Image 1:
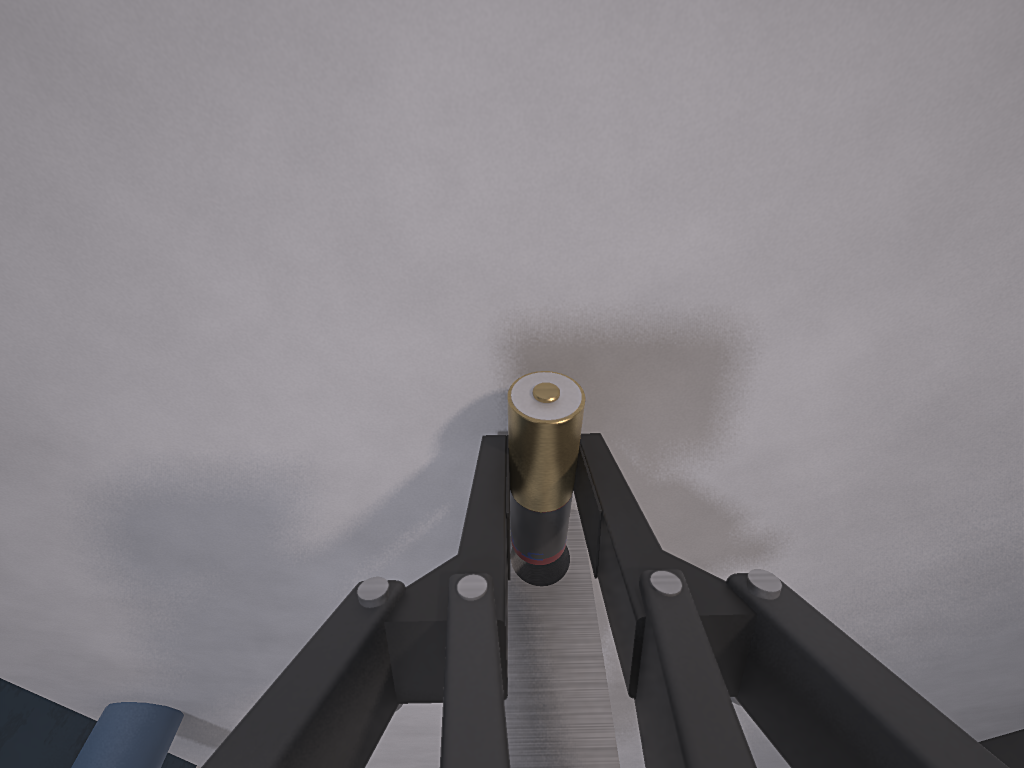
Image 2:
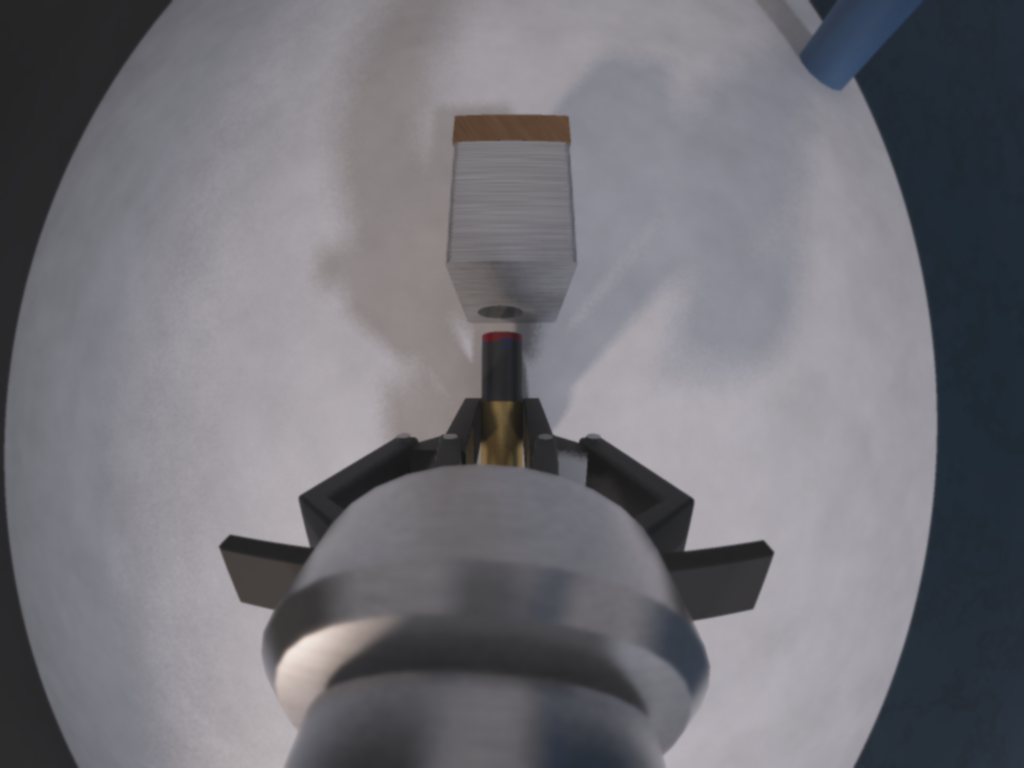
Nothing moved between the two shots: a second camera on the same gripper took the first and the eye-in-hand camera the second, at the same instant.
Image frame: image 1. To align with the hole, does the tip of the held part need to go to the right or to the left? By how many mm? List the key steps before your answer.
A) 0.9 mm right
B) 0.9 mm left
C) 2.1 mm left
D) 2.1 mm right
Tip at [538, 539], hole at [540, 556]
Gap along the axis ≈ 10.7 mm
Pushed straight in, it lands at [537, 555]
Its miss has a component of 2.6 px to the left
Scale that way ≈ 2.89 px/mm
Offset = 2.6 / 2.89 = 0.9 mm
So: A
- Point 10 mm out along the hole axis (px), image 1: [541, 541]
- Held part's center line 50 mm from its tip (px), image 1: [543, 437]
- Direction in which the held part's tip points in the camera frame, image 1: [0.01, 0.75, 0.66]
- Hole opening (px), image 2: [500, 312]
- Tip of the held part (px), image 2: [502, 335]
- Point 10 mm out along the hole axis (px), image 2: [500, 333]
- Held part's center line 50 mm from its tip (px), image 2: [501, 448]
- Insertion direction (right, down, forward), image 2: [0.00, -0.99, 0.12]
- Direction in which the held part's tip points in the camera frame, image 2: [0.00, -0.99, 0.12]
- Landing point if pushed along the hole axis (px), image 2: [502, 312]
